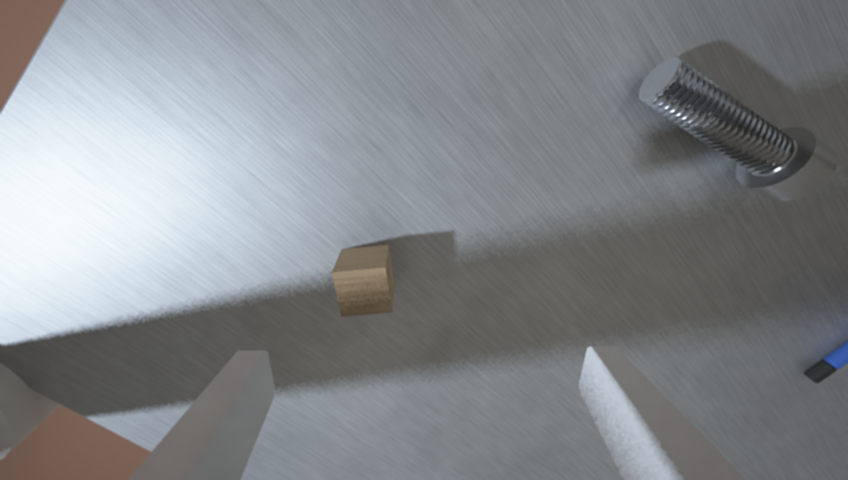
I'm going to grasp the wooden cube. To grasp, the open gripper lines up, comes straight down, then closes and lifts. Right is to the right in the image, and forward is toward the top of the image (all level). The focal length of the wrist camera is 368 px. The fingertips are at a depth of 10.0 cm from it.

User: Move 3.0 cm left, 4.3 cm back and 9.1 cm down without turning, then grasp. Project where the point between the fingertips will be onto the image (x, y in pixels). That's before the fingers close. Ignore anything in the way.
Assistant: [367, 309]

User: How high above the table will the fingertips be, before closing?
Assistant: 1.4 cm

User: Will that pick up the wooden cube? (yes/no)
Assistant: yes

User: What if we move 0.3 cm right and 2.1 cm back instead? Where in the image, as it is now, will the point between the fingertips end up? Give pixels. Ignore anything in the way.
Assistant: [439, 421]

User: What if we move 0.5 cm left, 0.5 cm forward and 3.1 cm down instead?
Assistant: [411, 291]
